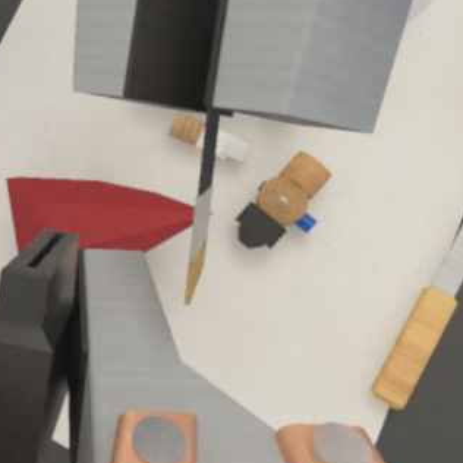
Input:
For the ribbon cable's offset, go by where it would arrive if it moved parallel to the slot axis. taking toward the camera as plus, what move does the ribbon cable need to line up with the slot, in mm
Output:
-5.8 mm
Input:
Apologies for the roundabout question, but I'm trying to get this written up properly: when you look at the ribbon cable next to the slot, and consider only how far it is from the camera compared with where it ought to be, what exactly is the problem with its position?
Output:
It's too close to the camera
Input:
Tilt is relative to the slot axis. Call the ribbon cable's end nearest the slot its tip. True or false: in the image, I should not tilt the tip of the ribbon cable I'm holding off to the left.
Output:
False
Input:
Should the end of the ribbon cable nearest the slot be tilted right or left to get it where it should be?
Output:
left
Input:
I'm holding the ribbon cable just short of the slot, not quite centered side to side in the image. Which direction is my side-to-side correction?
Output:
Leftward.
